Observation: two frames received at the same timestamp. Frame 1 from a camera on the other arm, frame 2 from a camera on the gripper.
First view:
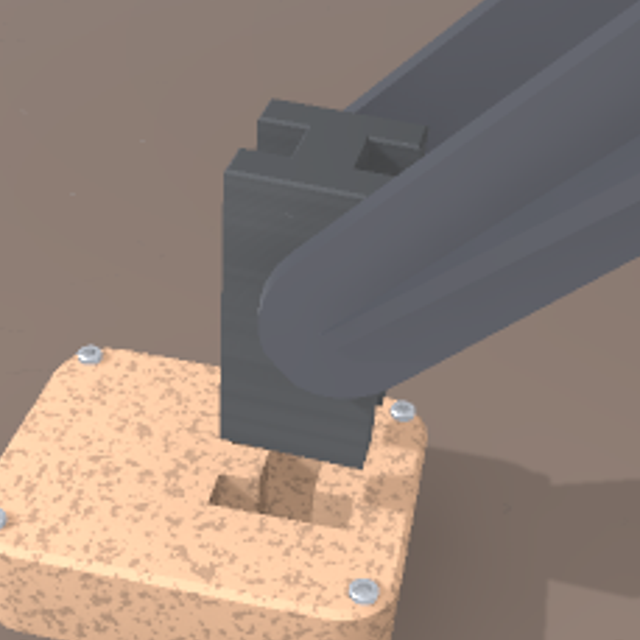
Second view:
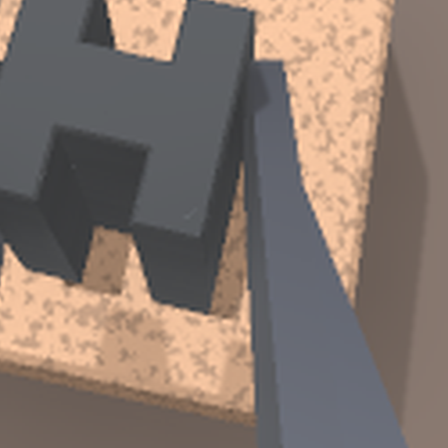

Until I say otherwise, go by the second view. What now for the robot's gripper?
Roll the held peg 2 degrees counterclockwise, as seen from its upper end. Shift the held peg 3.1 mm right and 1.9 mm up in the image. Then push it straight in.

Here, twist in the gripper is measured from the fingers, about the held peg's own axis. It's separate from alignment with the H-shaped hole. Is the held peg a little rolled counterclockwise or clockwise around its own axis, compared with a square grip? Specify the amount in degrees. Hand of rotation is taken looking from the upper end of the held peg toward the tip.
clockwise, 14 degrees
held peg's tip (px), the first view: (307, 410)
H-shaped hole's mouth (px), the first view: (291, 470)
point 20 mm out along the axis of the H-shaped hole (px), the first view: (298, 380)
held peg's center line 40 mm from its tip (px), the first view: (327, 190)
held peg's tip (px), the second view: (140, 200)
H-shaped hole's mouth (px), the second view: (168, 212)
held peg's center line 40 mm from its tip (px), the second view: (118, 113)
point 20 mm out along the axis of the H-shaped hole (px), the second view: (164, 178)
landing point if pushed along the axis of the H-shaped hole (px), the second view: (145, 226)
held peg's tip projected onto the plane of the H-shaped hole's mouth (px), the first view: (301, 483)

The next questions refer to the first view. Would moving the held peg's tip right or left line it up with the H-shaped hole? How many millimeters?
left, 2.0 mm
